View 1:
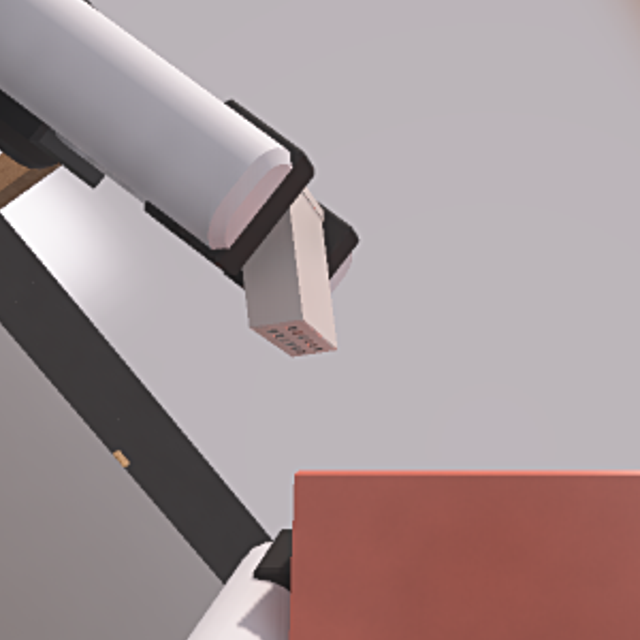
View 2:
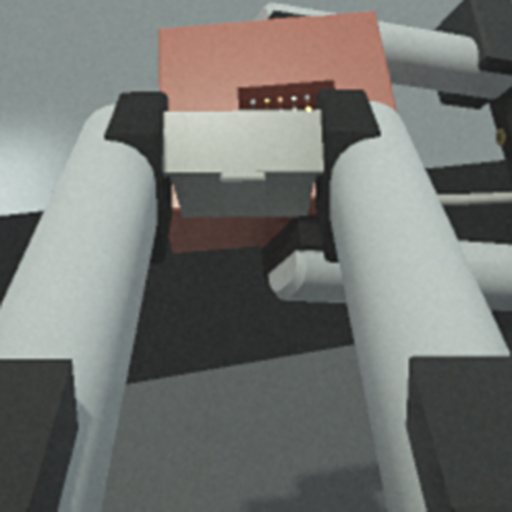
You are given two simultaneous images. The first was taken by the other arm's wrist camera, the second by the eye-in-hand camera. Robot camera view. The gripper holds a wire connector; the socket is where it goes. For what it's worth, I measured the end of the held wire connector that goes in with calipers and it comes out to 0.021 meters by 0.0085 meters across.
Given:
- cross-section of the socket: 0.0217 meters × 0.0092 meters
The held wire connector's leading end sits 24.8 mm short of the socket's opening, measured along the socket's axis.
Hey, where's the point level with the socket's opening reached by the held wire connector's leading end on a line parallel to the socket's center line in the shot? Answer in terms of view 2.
(248, 244)
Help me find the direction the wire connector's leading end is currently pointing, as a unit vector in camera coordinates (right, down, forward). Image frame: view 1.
[0.14, 0.98, -0.11]
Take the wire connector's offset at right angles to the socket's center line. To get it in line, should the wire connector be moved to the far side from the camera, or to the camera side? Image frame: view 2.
To the far side from the camera, 31.9 mm.
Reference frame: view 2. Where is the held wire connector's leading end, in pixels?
(244, 192)
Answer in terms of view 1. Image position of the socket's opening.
(484, 485)
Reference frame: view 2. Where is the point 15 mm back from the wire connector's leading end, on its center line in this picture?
(243, 165)
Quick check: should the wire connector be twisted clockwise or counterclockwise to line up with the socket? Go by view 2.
counterclockwise
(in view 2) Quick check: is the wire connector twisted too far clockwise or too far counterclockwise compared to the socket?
clockwise
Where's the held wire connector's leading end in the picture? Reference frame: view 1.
(296, 340)
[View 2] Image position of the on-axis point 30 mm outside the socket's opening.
(288, 21)
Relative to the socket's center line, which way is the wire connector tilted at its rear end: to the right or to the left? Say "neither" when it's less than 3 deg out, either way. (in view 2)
neither
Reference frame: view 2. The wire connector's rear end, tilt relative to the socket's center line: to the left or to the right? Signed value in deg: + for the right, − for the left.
1
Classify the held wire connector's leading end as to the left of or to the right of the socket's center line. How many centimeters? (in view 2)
0.87 cm left
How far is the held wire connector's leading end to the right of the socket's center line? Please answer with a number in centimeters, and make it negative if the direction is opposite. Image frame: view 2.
-0.87
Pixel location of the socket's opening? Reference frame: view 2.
(287, 101)
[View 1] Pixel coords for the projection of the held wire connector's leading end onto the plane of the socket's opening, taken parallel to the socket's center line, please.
(292, 490)
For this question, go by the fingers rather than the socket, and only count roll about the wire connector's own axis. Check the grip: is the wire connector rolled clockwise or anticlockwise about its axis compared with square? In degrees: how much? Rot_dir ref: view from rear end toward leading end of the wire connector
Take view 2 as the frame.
0 deg
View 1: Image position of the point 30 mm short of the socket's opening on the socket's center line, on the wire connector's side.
(484, 289)
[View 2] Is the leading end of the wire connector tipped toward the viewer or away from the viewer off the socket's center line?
away
